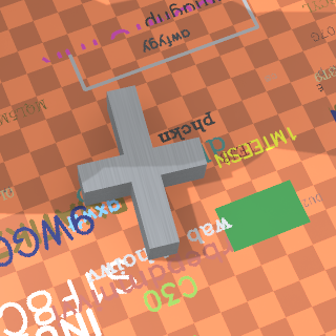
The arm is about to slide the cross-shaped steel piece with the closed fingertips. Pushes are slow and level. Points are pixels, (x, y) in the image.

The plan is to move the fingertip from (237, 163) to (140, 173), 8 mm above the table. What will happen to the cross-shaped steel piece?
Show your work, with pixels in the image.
In the image, it goes mostly left.
The center of mass is at (141, 171).
The push's line passes through the center of mass.
Pushing left, through the center of mass, slides it with almost no turn.
Answer: It slides along with almost no turn.
